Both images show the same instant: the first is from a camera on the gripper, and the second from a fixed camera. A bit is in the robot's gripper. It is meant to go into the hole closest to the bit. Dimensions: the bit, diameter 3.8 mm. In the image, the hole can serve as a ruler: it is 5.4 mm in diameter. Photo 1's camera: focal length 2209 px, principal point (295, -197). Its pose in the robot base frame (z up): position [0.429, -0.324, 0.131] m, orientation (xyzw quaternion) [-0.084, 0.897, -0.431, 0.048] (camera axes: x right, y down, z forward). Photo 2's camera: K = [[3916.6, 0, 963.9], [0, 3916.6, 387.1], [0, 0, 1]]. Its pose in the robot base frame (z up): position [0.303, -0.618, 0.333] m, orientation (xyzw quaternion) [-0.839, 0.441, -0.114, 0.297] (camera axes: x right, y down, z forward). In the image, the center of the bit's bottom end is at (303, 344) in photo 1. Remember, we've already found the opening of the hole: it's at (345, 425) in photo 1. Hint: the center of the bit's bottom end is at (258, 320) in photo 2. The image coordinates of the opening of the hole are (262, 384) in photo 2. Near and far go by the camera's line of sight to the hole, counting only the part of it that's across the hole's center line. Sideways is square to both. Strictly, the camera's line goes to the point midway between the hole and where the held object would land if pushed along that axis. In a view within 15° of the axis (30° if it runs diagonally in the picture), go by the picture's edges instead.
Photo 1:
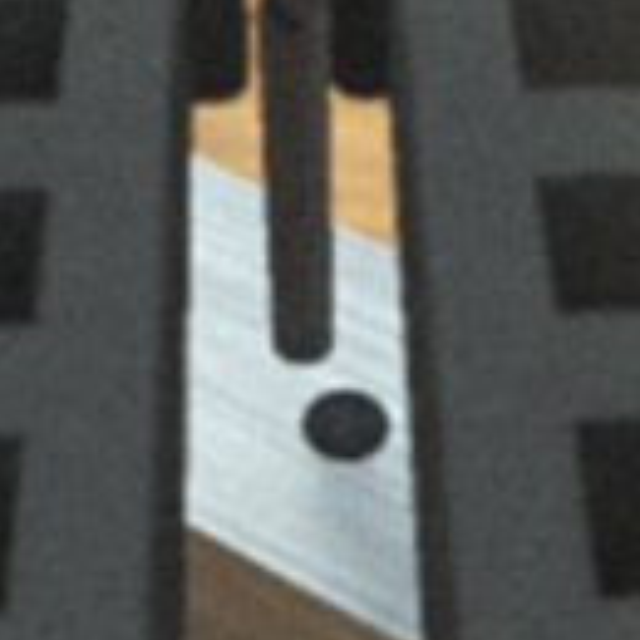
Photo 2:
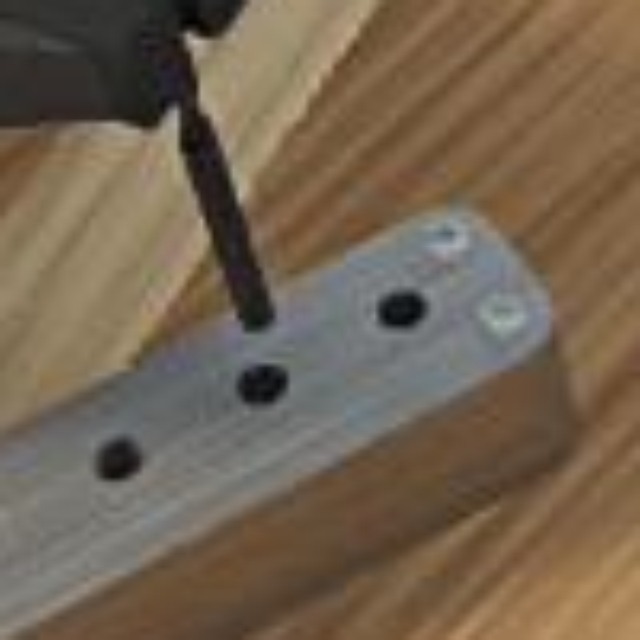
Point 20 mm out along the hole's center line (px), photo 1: (345, 200)
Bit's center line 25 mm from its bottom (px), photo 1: (292, 32)
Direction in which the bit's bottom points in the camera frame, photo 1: [0.02, 0.78, 0.62]
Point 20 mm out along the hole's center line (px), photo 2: (218, 261)
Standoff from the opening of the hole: 7.7 mm
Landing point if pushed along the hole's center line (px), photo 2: (274, 366)
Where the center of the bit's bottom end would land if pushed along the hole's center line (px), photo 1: (304, 425)
